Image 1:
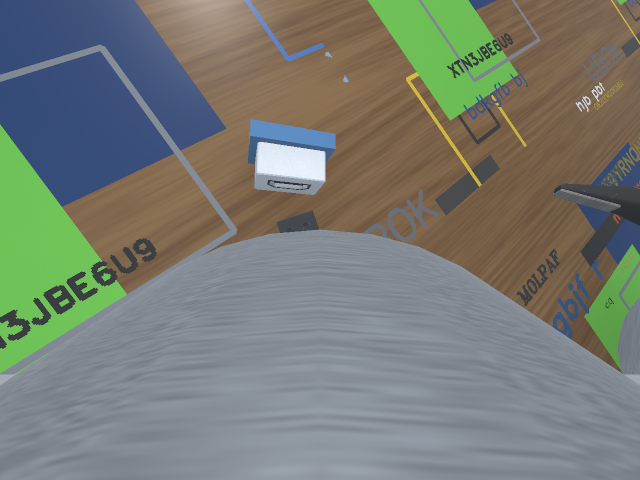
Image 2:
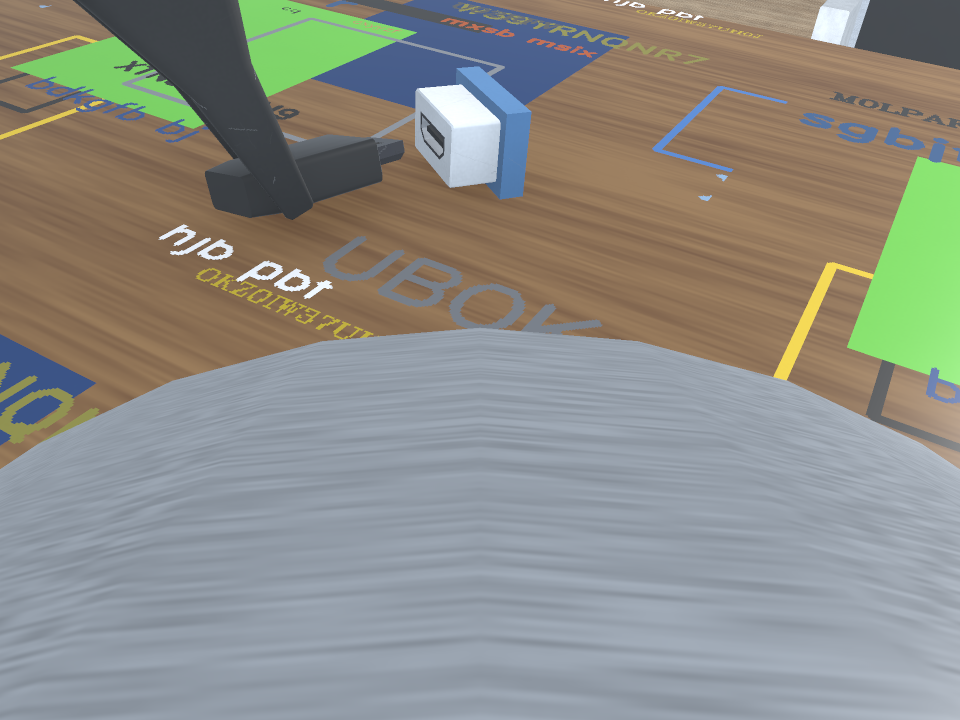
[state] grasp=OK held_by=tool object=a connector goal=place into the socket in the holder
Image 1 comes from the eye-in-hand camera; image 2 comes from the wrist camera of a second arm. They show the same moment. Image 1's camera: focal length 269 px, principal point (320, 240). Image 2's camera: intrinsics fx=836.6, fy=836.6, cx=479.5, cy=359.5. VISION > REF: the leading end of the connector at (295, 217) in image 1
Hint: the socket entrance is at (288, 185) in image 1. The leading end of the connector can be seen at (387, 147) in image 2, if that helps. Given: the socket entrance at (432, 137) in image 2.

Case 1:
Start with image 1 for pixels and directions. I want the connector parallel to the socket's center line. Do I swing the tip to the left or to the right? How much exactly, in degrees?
Right, 19 degrees

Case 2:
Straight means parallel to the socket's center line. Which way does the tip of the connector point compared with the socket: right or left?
Left

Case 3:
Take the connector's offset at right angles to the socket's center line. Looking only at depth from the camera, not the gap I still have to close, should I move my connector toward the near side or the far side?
Toward the near side.

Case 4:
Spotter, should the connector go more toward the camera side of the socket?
Yes

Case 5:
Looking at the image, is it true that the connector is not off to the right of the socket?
No

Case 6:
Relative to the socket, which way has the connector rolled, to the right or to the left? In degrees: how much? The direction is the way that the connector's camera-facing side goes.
Left, 17 degrees

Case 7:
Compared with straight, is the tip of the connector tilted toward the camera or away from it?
The tip is tilted 3° toward the camera.

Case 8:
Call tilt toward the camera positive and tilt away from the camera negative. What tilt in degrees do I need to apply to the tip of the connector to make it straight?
-3°
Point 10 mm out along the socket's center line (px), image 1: (288, 210)
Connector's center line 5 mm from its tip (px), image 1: (299, 229)
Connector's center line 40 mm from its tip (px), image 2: (232, 192)
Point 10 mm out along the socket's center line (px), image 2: (392, 141)
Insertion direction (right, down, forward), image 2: [0.92, -0.20, 0.34]
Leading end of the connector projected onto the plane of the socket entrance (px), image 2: (436, 142)
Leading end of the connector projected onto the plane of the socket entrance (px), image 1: (295, 186)
